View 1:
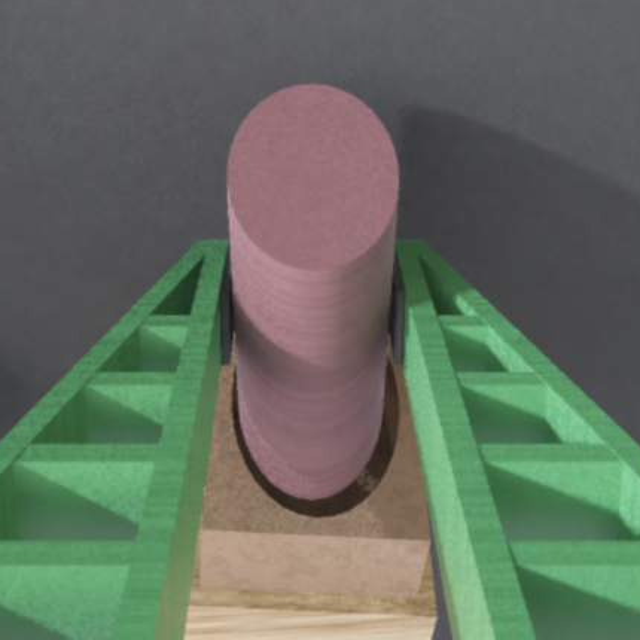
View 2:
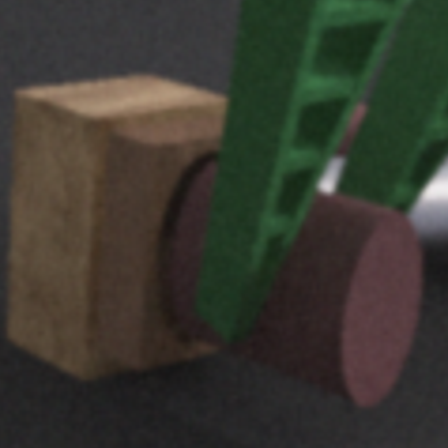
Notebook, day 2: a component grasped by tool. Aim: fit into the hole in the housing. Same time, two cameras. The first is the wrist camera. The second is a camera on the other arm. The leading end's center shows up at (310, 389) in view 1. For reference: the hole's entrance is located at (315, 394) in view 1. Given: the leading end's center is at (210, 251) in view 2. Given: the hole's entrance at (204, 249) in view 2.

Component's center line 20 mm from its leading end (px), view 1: (311, 302)
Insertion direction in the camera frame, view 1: [-0.07, 0.82, 0.56]
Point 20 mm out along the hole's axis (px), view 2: (269, 275)
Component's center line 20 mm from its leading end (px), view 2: (281, 275)
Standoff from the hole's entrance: 1.0 mm
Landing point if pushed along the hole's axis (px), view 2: (207, 249)
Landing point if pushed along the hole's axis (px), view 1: (310, 393)
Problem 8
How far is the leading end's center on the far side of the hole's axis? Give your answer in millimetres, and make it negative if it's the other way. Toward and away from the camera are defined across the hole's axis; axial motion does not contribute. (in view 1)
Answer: 0.2
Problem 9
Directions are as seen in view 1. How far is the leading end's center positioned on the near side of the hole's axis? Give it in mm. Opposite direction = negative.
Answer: -0.2
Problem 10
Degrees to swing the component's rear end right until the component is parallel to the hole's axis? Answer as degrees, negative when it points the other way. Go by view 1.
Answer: 4
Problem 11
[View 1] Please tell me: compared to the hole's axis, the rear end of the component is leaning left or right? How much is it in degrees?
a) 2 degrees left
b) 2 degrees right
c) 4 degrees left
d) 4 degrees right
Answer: c
